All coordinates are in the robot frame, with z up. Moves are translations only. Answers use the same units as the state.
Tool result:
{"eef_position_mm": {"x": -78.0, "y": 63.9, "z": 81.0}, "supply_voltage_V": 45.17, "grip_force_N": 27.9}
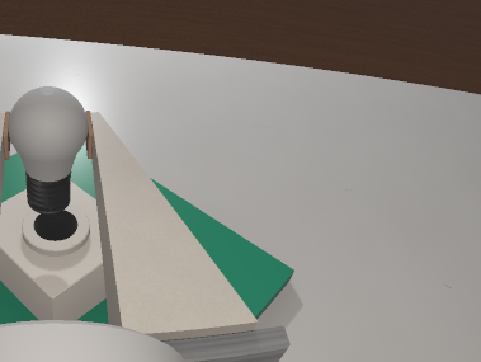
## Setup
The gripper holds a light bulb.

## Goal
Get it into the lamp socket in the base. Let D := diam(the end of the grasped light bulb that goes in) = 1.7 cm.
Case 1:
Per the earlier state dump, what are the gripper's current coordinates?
{"x": -78.0, "y": 63.9, "z": 81.0}

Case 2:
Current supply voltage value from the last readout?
45.17 V
